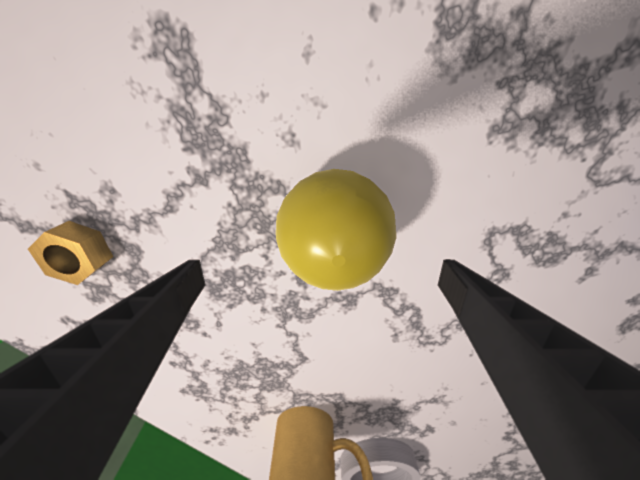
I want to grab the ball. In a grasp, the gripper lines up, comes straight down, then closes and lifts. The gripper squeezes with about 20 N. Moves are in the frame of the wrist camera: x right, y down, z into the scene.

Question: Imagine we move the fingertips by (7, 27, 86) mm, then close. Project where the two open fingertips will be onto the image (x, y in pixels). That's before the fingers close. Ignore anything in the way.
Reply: (270, 297) and (391, 297)

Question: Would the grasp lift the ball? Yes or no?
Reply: No

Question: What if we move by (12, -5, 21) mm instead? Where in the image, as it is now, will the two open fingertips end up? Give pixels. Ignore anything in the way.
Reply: (254, 253) and (446, 253)

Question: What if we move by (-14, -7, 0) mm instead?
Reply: (160, 252) and (397, 252)

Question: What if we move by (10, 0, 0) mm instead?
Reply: (232, 272) and (469, 272)

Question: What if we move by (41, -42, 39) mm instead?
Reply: (324, 173) and (490, 173)
